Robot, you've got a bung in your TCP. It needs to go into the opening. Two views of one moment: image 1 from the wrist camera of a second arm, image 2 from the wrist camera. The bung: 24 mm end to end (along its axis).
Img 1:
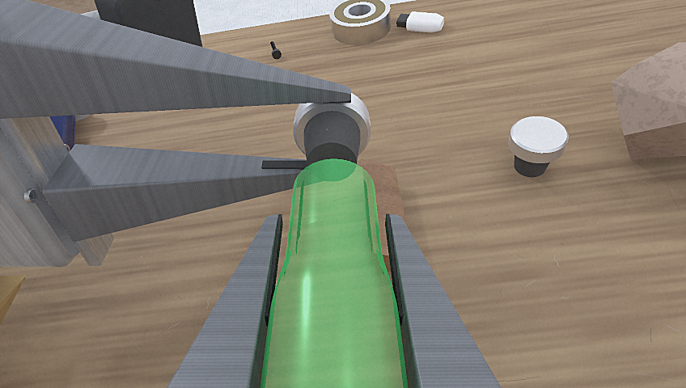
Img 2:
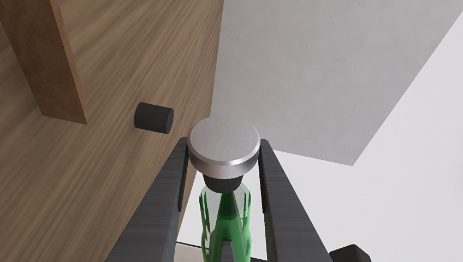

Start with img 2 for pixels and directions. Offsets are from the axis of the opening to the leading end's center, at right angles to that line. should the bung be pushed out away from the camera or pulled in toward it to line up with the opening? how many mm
pushed out away from the camera, 0.6 mm
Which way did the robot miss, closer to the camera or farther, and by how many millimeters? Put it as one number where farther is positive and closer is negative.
-0.6 mm
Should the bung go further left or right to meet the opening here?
right
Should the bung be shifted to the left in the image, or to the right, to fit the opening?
It should be shifted to the right.
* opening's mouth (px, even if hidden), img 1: (334,191)
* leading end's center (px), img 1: (331,162)
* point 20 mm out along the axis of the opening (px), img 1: (333,151)
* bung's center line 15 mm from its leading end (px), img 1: (332,135)
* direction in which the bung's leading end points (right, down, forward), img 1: [0.01, 0.70, -0.72]
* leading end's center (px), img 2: (222,178)
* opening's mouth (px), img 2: (225,197)
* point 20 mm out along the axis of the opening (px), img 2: (224,168)
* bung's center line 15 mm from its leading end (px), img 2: (223,153)
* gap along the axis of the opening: 0.0145 m
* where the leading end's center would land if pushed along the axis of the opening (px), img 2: (223,198)
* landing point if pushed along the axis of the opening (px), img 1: (331,192)
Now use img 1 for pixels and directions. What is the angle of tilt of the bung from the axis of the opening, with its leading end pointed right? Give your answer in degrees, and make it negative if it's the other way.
0
